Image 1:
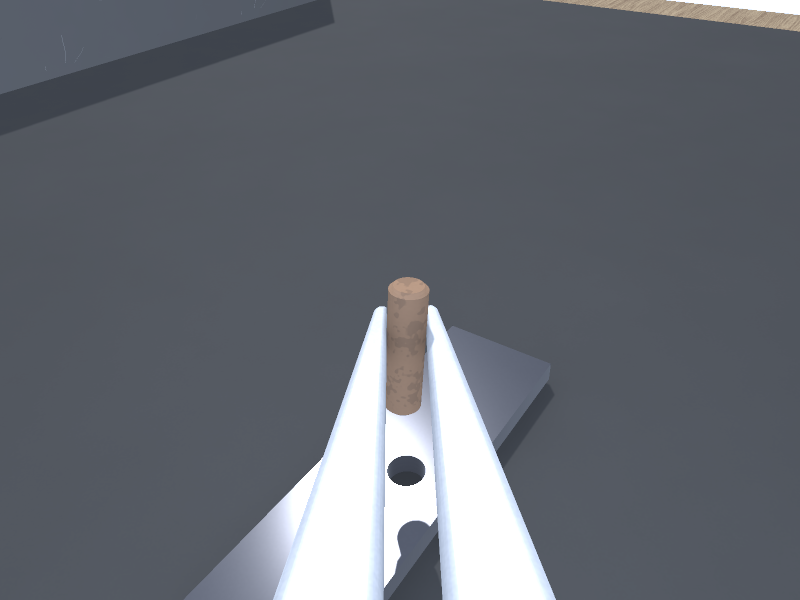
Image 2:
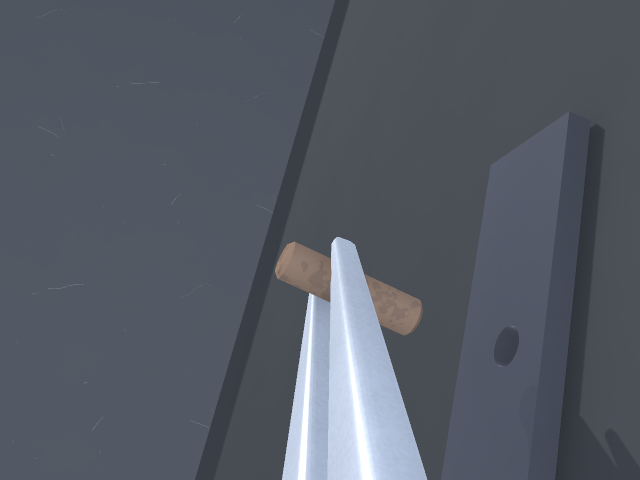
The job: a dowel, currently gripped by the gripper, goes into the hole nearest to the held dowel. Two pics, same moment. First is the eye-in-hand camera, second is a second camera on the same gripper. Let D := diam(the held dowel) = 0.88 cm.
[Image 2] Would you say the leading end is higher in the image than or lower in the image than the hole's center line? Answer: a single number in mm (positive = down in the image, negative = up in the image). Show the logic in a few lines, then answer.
Leading end at (414, 318), hole at (506, 346)
Gap along the axis ≈ 24.1 mm
Pushed straight in, it lands at (505, 349)
Its miss has a component of 3.4 px down in the image
Scale that way ≈ 4.27 px/mm
Offset = 3.4 / 4.27 = 0.8 mm
So: 0.8
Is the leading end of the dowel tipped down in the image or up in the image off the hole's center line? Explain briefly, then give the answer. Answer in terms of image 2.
Leading end at (414, 318)
30 mm back along its center line: (296, 264)
If it were straight, that would be at (291, 277)
The difference has a component of 13.5 px up in the image
At about 4.63 px/mm, that's 13.5 / 4.63 = 2.9 mm
Its back end leans asin(2.9 / 30) = 6° that way, so its leading end points down in the image
So: down
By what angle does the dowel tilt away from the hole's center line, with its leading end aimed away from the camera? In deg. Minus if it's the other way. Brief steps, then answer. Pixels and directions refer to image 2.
If it were straight, the dowel would be seen about 67° from end-on
It's seen about 68° from end-on
Its back end leans 68 - 67 = 1° away from the camera, so its leading end points toward the camera
So: -1
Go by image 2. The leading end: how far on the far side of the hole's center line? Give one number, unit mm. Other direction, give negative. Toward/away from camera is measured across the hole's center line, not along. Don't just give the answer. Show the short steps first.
Image 2: leading end at (414, 318), hole at (506, 346)
Image 1: leading end at (402, 405), hole at (406, 470)
Let g be the gap along the axis, d the offset away from image 2's camera, and s the offset downward in image 2
s ≈ 0.8 mm
In image 2 it looks 20.6 mm out along the axis: 0.86 g + 0.51 d = 20.6
In image 1 it looks -0.5 mm across the axis (right is positive): -0.59 d - 0.8 s = -0.5
Solving: g = 24.1 mm, d = -0.2 mm
So: -0.2
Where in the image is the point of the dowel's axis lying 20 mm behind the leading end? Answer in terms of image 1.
(406, 337)
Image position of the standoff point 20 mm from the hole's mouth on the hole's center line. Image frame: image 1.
(404, 415)
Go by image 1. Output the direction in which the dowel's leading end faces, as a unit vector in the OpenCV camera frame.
[-0.04, 0.85, 0.52]
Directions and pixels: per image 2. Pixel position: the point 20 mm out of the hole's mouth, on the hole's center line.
(431, 320)
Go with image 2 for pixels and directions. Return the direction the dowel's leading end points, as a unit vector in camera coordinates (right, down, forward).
[0.89, 0.42, 0.21]
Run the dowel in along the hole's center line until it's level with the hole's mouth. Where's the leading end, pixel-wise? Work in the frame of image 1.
(404, 472)
